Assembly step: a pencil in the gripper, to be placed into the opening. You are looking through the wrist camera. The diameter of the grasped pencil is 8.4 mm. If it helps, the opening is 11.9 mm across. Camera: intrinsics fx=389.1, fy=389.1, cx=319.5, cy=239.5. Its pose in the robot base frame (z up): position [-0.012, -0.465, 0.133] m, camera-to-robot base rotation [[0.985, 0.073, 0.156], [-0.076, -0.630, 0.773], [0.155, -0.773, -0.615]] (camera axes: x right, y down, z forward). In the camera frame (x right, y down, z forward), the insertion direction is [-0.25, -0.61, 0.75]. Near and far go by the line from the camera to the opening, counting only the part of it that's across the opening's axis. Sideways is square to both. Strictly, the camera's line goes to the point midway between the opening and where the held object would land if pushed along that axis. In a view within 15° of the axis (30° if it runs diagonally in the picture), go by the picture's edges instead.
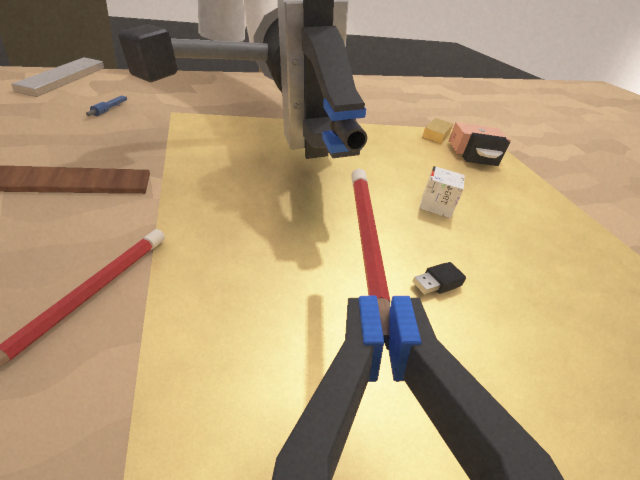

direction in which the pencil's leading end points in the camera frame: [-0.01, -0.63, 0.78]
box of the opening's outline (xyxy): [347, 131, 365, 149]
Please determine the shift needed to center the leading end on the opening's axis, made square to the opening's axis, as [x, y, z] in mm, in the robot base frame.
[6.6, 1.4, 8.1]
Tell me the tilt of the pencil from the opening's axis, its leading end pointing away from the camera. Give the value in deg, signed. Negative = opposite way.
9
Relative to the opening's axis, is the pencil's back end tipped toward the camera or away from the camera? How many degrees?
toward, 9 degrees
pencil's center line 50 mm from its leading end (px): (367, 227)
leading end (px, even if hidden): (358, 174)
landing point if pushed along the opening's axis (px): (343, 152)
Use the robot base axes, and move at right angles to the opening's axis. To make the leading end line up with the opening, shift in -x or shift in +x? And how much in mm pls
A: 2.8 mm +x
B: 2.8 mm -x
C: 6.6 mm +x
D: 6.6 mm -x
C
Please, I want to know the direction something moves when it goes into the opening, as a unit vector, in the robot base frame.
[-0.18, 0.98, -0.02]
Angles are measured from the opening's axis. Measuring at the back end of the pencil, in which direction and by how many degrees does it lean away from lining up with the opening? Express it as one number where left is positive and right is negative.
+12°
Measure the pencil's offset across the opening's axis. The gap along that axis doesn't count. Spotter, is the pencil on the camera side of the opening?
No
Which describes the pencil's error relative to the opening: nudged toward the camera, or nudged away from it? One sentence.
It's nudged away from the camera.
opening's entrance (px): (356, 140)
